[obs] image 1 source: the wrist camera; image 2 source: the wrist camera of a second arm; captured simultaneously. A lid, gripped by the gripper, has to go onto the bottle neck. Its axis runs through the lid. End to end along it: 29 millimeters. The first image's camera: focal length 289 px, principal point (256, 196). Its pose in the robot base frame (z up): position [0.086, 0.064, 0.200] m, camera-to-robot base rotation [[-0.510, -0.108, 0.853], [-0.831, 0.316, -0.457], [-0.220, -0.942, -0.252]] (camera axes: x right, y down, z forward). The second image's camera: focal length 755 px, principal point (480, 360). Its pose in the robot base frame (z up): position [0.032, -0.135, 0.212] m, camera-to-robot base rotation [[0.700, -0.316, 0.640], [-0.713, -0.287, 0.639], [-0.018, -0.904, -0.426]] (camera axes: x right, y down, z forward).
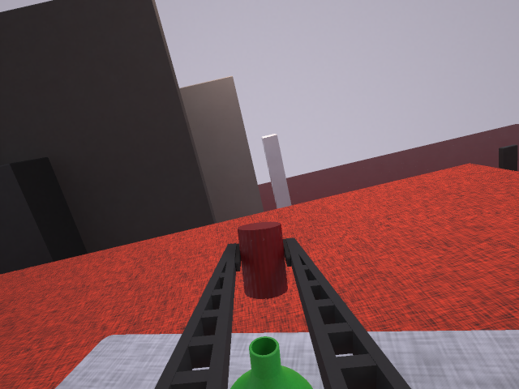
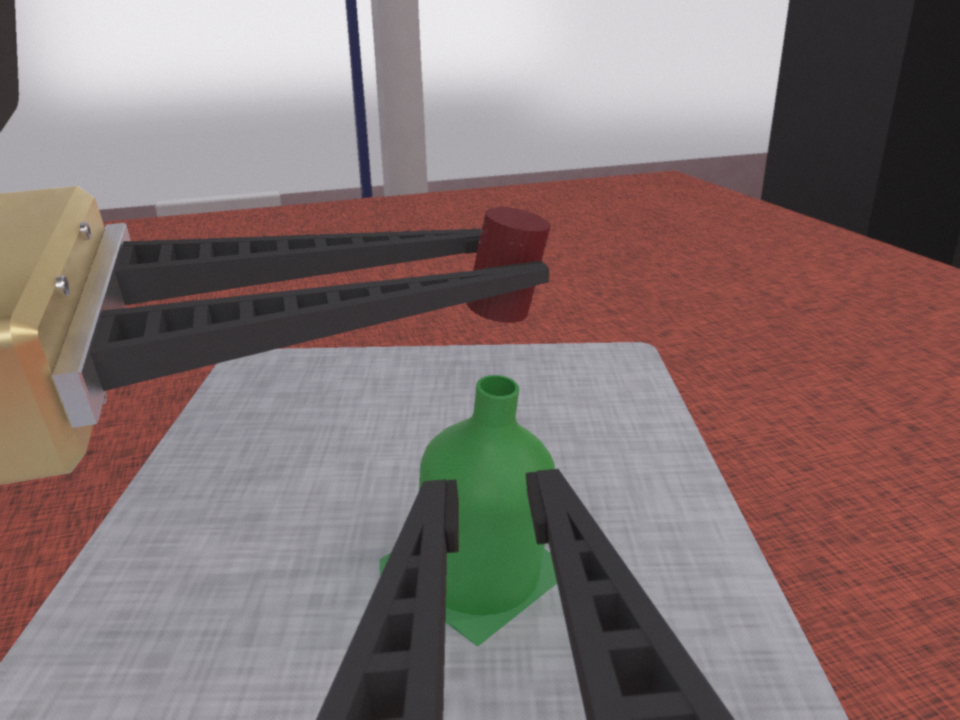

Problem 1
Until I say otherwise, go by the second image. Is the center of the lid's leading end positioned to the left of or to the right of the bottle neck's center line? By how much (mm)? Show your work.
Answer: Leading end at (497, 308), bottle neck at (497, 386)
Gap along the axis ≈ 31.6 mm
Pushed straight on, it lands at (488, 393)
Its miss has a component of 9.0 px to the left
Scale that way ≈ 3.01 px/mm
Offset = 9.0 / 3.01 = 3.0 mm
=> 3.0 mm left
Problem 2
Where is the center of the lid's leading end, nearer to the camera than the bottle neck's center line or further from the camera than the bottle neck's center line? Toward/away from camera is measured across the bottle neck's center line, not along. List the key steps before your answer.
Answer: The second image: leading end at (497, 308), bottle neck at (497, 386)
The first image: leading end at (266, 289), bottle neck at (263, 346)
Let g be the gap along the axis, d the offset away from the second image's camera, and s the offset to the right in the second image
s ≈ -3.0 mm
In the second image it looks 23.8 mm out along the axis: 0.84 g + 0.54 d = 23.8
In the first image it looks 3.7 mm across the axis (right is positive): -0.93 d + 0.37 s = 3.7
Solving: g = 31.7 mm, d = -5.2 mm
=> nearer
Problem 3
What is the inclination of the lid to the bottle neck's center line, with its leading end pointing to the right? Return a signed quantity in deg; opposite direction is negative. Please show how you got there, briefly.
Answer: Leading end at (497, 308)
20 mm back along its center line: (511, 247)
If it were straight, that would be at (503, 247)
The difference has a component of 7.6 px to the right
At about 3.39 px/mm, that's 7.6 / 3.39 = 2.2 mm
Its back end leans asin(2.2 / 20) = 6° that way, so its leading end points to the left
=> -6
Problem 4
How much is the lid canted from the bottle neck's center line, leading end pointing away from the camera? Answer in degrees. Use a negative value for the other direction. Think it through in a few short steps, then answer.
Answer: Leading end at (497, 308)
20 mm back along its center line: (511, 247)
If it were straight, that would be at (503, 247)
The difference has a component of 1.3 px further from the camera
At about 1.3 px/mm, that's 1.3 / 1.3 = 1.0 mm
Its back end leans asin(1.0 / 20) = 3° that way, so its leading end points nearer to the camera
=> -3
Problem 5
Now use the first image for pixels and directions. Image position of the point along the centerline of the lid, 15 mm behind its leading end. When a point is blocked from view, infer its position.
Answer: (262, 257)
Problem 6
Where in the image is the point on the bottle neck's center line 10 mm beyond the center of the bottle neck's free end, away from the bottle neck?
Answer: (261, 327)
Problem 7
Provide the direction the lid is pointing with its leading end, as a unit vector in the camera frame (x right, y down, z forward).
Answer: [0.11, 0.99, 0.06]
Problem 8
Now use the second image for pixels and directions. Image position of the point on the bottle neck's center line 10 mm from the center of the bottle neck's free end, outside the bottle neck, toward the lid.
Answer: (500, 360)
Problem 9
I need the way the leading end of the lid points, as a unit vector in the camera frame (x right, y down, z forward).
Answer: [-0.20, 0.86, 0.47]
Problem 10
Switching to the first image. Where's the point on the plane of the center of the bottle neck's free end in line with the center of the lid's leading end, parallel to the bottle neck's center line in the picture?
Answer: (272, 352)
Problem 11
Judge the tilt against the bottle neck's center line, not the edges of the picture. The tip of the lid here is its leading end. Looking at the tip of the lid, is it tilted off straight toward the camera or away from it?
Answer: Toward
